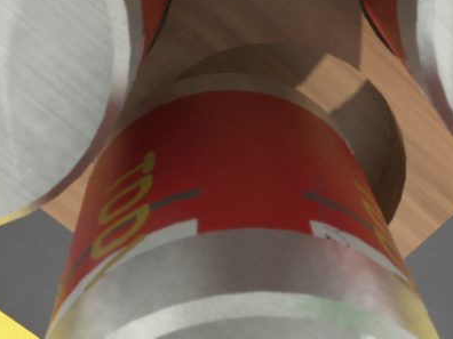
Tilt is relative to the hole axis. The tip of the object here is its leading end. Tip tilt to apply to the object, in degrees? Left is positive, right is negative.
-4°
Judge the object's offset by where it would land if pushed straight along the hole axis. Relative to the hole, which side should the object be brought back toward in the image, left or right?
Right
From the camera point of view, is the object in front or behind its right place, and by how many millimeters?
Behind, 3 mm
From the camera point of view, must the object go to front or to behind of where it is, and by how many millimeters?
To front, 3 mm
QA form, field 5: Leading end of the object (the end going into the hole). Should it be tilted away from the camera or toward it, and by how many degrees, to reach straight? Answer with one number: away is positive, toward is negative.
2°
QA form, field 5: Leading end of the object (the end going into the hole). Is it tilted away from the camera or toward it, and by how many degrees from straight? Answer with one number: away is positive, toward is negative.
-2°
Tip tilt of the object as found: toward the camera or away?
As found, the tip is tilted 2° toward the camera.
